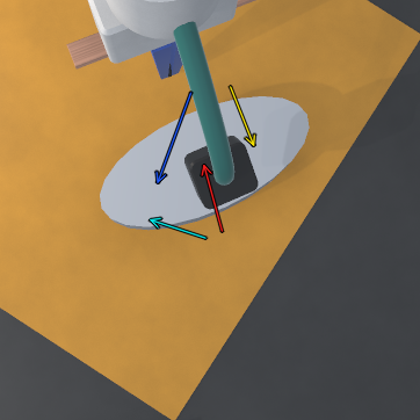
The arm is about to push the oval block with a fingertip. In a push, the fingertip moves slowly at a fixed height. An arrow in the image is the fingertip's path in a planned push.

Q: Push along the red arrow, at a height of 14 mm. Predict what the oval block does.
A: It slides along with almost no turn.
